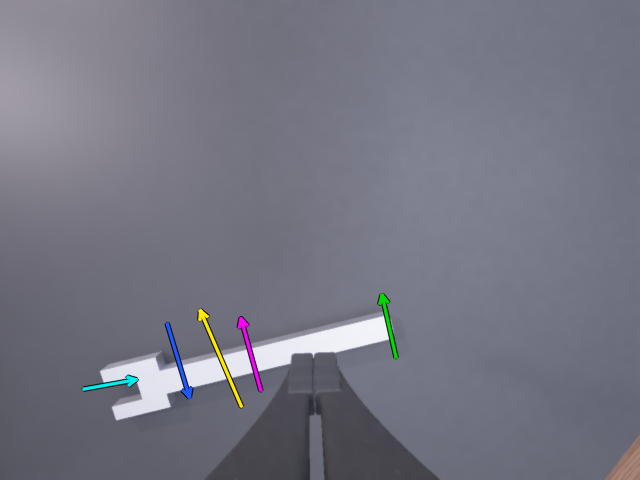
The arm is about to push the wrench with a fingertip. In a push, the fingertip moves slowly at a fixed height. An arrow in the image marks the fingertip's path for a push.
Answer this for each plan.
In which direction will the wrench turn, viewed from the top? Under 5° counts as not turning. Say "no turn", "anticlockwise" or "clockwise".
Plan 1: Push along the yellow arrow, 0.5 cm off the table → clockwise
